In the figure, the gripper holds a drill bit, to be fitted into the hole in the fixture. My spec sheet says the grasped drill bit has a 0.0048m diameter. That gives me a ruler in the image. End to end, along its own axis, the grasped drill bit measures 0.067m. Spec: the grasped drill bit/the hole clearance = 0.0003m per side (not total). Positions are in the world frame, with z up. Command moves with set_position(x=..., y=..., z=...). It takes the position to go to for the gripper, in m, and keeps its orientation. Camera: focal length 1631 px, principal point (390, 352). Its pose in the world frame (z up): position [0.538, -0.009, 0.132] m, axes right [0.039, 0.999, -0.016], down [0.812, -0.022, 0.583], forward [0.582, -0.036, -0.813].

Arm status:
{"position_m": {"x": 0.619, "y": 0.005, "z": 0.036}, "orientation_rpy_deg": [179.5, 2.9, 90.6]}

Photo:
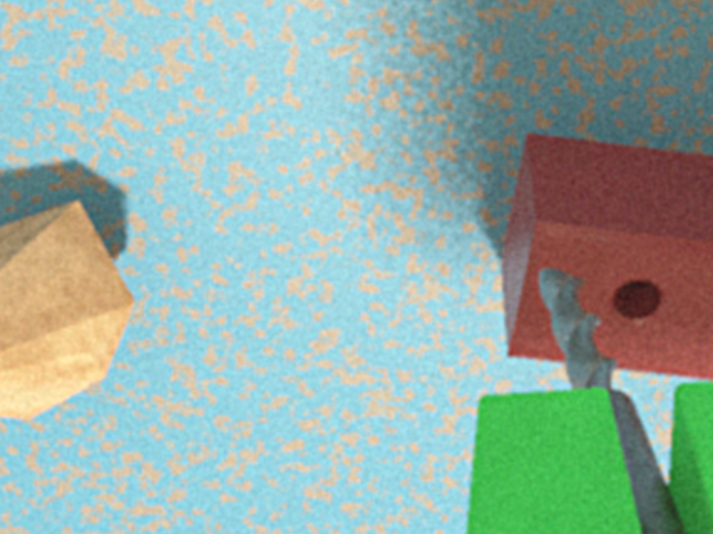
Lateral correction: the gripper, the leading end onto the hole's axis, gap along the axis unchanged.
set_position(x=0.627, y=0.015, z=0.036)
